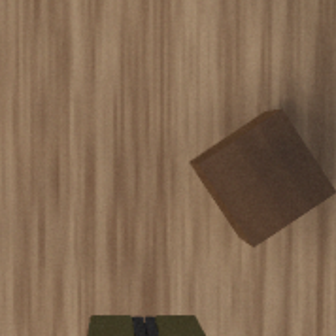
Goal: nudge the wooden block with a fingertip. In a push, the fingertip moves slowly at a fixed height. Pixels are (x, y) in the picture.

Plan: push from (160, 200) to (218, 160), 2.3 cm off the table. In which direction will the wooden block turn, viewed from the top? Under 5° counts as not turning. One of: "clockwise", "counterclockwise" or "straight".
clockwise
